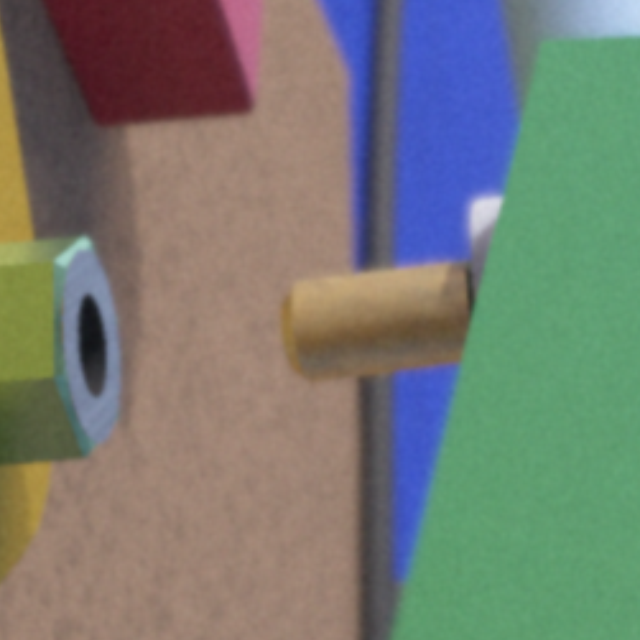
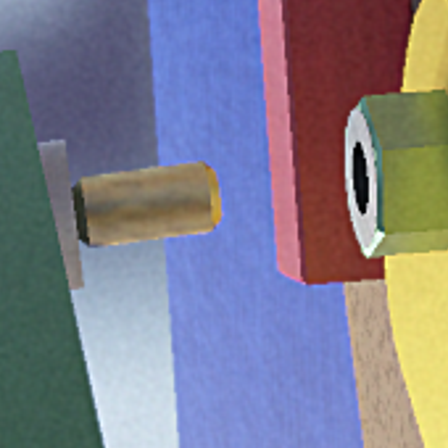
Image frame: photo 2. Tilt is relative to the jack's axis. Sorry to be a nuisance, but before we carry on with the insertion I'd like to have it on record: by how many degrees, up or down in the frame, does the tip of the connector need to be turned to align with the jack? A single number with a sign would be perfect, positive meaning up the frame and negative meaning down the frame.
-3°
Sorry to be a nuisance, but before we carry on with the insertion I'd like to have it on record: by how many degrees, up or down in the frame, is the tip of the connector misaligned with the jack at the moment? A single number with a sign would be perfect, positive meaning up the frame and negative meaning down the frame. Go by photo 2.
+3°
